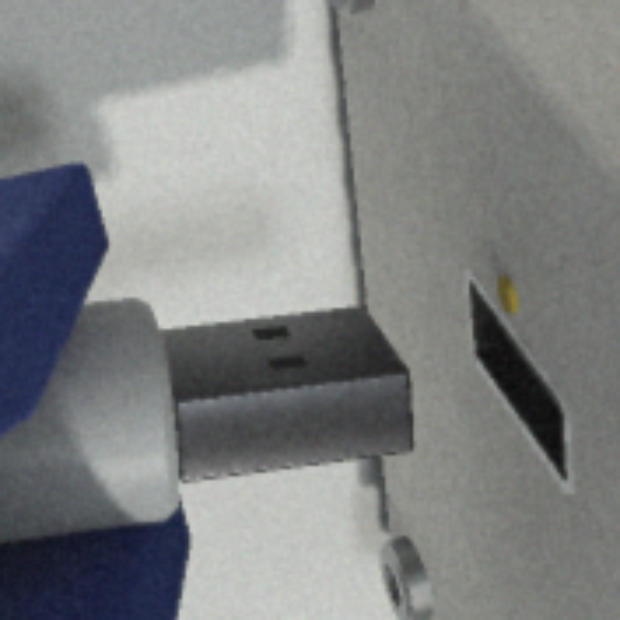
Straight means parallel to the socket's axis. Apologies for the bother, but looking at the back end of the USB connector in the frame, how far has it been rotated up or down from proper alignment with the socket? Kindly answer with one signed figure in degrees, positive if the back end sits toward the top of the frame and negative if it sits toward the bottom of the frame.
+9°
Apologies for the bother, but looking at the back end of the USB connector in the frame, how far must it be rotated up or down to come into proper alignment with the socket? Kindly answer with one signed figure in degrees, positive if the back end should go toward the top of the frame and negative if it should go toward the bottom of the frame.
-9°
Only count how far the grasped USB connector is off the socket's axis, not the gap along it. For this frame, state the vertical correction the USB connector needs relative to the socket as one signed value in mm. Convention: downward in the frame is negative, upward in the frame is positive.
-2.0 mm
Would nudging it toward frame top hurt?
Yes
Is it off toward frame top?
Yes
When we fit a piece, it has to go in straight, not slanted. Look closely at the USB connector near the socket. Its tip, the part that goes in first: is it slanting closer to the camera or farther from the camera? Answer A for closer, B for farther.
A
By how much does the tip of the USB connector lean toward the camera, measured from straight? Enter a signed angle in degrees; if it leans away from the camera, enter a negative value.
4°
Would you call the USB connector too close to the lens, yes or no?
No
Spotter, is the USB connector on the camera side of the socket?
No
